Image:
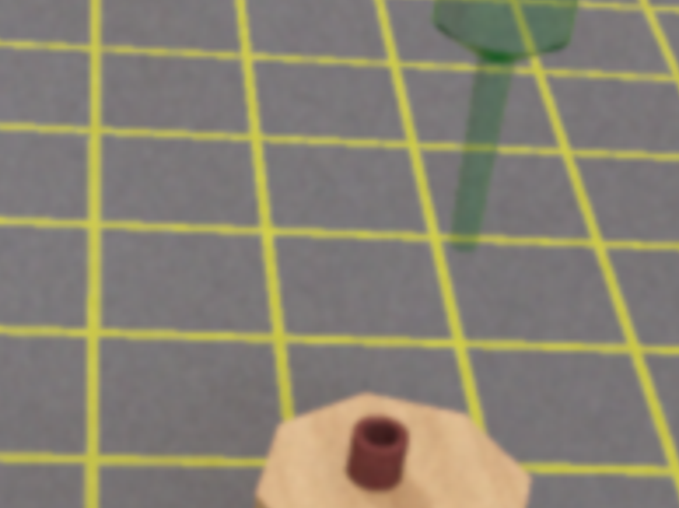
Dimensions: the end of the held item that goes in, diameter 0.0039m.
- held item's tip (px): x=462, y=246
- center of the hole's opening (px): x=380, y=434
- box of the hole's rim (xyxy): [361, 421, 399, 447]
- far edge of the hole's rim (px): x=383, y=421
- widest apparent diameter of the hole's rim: 38 px
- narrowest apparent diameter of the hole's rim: 25 px
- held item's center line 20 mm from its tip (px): x=493, y=73
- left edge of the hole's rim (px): x=362, y=430
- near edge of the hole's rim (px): x=378, y=446
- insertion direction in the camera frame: [-0.11, 0.72, 0.69]
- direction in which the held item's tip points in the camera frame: [-0.12, 0.84, 0.53]
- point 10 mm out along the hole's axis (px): x=392, y=372
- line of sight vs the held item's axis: 67 degrees
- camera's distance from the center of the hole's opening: 21.6 cm
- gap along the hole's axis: 29.7 mm
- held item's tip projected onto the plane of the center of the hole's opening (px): x=423, y=442
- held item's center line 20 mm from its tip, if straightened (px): x=494, y=88

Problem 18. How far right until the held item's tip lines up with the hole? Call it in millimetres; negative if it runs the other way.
-5.4

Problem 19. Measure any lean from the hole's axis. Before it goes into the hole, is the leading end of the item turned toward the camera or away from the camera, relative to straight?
toward

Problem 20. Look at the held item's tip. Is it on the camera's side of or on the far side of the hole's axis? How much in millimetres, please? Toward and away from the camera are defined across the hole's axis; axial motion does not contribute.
0.0 mm
